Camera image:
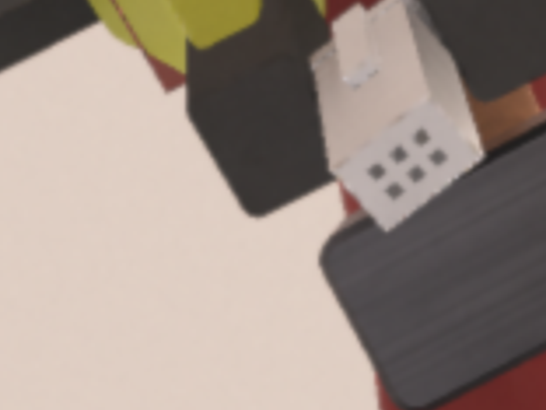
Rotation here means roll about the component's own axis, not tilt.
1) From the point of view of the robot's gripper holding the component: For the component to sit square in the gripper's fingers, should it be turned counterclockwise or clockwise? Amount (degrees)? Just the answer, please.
counterclockwise, 12 degrees

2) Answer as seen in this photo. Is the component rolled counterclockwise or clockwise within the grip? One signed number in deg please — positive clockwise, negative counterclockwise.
-12

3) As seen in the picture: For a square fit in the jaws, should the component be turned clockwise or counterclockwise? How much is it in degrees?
clockwise, 12 degrees

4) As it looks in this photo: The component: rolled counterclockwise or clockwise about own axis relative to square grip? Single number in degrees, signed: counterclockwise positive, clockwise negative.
12
